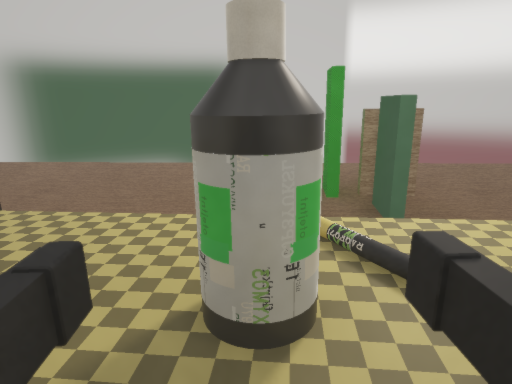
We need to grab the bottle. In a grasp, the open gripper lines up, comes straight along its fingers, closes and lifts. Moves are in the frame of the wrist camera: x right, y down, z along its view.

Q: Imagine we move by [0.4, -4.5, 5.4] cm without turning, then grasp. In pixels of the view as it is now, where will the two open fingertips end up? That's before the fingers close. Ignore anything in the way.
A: [153, 154] and [365, 150]

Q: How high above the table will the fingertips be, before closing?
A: 9.5 cm

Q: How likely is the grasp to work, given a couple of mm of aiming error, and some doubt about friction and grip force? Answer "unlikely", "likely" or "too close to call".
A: too close to call

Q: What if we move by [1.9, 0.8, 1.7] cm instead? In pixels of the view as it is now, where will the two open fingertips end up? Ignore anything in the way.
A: [162, 284] and [436, 275]

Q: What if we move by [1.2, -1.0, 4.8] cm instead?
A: [167, 227] and [387, 221]

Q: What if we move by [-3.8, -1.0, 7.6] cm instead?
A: [89, 223] and [277, 217]
